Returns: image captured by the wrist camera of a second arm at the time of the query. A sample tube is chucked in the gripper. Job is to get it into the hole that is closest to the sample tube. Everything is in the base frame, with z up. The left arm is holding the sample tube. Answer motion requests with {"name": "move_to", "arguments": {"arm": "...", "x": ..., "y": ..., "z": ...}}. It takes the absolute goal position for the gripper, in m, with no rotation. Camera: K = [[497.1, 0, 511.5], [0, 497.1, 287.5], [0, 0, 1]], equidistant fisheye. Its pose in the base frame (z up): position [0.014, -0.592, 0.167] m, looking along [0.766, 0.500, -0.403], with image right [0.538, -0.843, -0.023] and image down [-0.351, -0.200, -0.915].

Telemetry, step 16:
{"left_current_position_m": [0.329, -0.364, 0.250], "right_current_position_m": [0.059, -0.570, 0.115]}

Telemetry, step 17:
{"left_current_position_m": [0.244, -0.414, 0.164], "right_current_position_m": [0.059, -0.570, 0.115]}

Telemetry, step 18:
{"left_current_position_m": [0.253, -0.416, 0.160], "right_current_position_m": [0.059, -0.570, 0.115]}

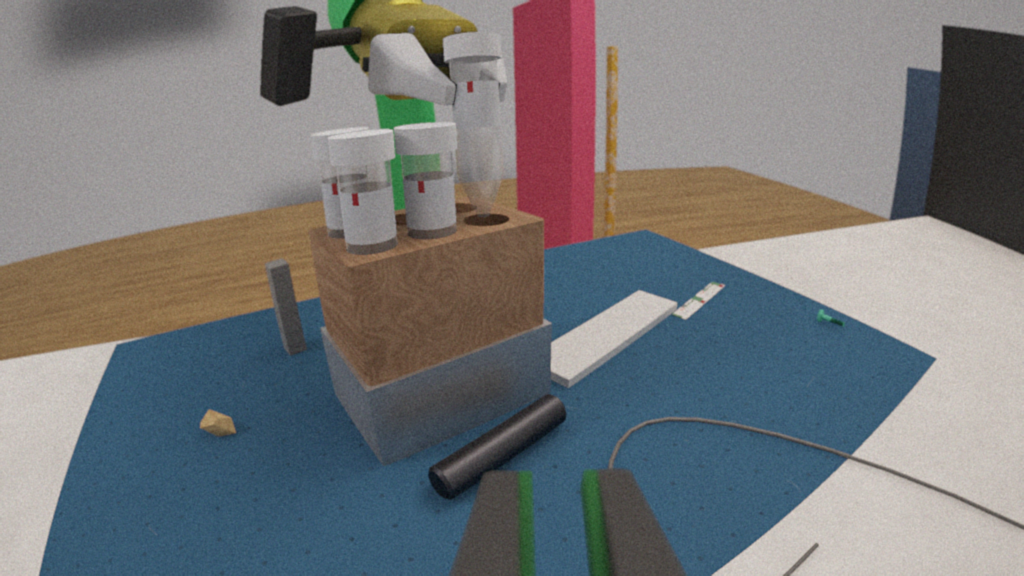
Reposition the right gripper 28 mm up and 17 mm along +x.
{"name": "move_to", "arguments": {"arm": "right", "x": 0.076, "y": -0.570, "z": 0.143}}
